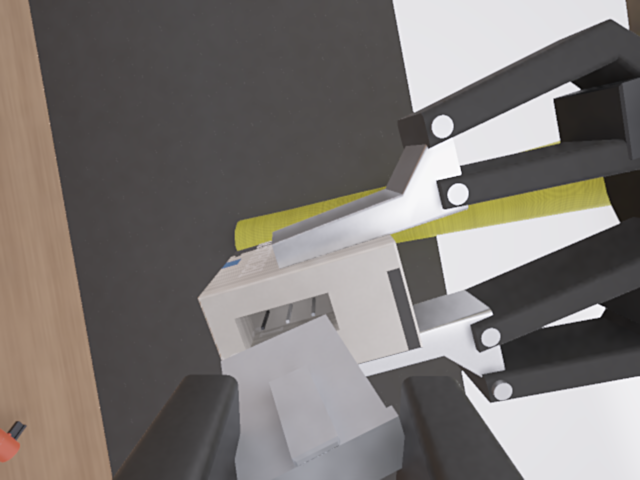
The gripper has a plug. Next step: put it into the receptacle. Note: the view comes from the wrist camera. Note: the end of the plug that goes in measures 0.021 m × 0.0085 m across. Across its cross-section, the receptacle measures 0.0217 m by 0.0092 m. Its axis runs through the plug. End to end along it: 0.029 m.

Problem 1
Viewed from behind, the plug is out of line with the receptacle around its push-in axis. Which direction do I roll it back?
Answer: Clockwise

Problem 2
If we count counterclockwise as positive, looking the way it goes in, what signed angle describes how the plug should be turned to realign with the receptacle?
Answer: -1.7°

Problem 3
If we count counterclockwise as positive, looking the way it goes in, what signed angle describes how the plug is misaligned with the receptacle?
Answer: 1.7°

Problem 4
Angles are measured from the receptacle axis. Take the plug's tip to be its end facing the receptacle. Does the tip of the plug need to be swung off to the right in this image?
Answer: Yes.

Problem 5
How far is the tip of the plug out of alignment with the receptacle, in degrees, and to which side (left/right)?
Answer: 18.4 degrees, left

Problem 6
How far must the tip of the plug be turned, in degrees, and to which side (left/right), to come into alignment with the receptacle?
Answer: 18.4 degrees, right

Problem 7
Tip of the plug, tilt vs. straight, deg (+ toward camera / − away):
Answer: 2.4°

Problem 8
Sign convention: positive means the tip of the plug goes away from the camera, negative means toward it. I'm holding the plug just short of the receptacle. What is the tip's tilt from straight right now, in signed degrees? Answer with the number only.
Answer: -2.4
